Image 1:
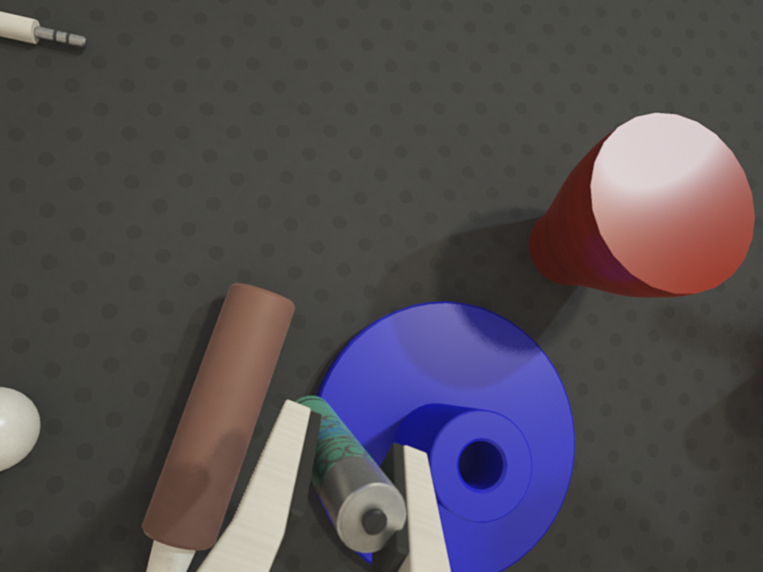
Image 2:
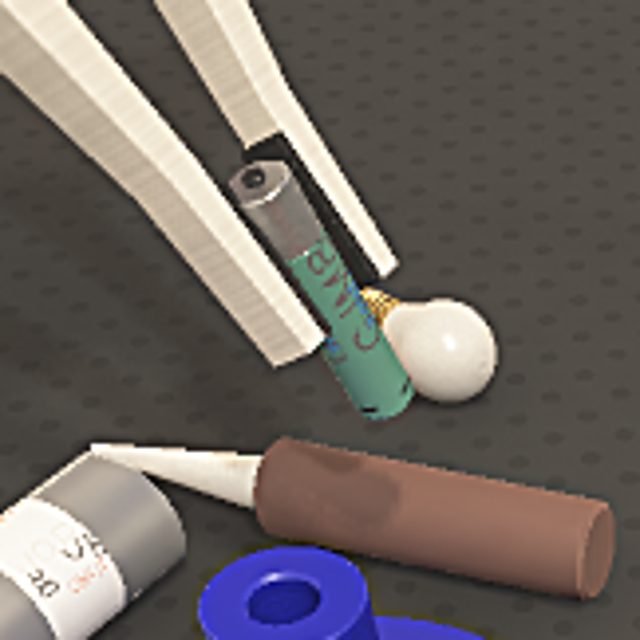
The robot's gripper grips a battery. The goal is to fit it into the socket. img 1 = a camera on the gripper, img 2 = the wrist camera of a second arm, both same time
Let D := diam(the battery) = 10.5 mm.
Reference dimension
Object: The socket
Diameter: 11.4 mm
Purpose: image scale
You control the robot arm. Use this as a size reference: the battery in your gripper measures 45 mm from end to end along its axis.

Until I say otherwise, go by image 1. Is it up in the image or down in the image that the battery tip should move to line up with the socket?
Down

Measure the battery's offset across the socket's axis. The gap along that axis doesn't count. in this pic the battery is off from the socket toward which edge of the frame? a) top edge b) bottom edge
a

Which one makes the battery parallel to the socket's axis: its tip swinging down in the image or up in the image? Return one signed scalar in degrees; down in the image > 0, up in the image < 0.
+15

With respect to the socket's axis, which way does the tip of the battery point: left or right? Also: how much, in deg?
Left, 7°

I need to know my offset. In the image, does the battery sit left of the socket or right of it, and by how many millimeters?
Left of it, 42 mm

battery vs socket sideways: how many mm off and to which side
42 mm, left
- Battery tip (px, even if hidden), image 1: (308, 418)
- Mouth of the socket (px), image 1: (482, 465)
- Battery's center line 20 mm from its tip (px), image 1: (331, 454)
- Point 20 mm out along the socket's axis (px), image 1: (519, 479)
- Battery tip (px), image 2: (386, 399)
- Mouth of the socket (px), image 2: (282, 598)
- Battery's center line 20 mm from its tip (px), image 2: (331, 307)
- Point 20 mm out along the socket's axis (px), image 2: (253, 496)
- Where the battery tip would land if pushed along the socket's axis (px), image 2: (394, 437)
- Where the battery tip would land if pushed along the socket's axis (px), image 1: (305, 416)

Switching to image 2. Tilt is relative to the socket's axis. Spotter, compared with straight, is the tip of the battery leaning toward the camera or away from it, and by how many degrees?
Away from the camera, 3°

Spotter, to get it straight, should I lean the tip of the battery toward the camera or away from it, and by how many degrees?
Toward the camera, 3°
